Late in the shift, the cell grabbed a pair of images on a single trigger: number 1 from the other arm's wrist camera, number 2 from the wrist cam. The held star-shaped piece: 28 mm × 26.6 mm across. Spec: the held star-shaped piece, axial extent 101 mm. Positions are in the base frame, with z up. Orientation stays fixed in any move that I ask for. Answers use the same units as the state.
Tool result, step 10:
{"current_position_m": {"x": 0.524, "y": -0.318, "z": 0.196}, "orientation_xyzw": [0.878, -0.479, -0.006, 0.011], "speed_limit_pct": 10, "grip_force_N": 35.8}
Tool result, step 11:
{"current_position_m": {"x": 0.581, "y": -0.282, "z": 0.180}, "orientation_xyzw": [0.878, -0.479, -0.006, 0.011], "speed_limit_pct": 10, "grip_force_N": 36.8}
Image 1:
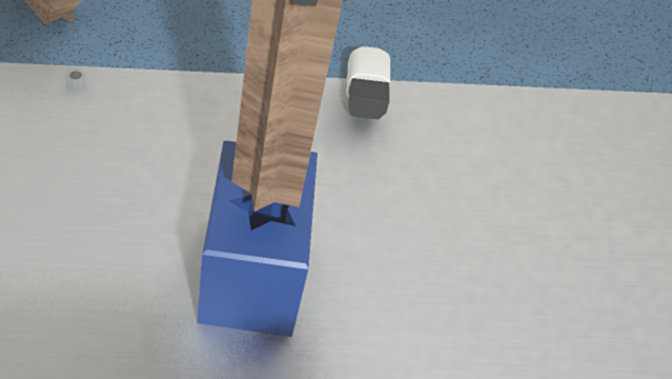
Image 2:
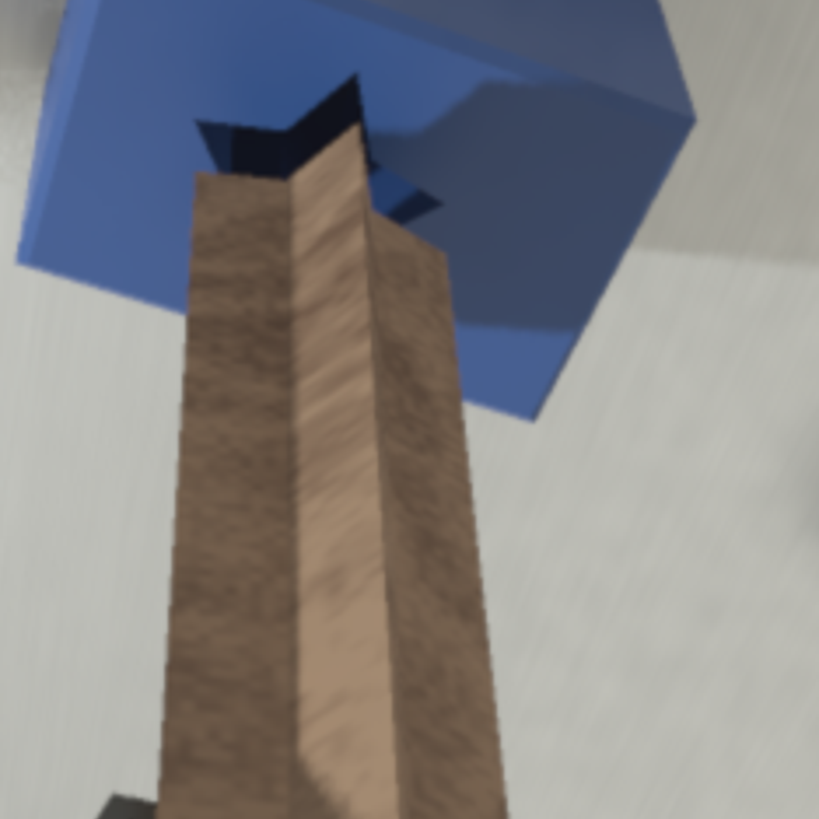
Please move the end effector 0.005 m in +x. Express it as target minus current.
{"x": 0.005, "y": 0.000, "z": 0.000}
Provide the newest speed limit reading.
10%
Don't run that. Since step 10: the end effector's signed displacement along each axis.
{"x": 0.057, "y": 0.036, "z": -0.016}
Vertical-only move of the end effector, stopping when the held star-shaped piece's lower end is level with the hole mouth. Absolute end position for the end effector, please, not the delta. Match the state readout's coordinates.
{"x": 0.581, "y": -0.282, "z": 0.171}
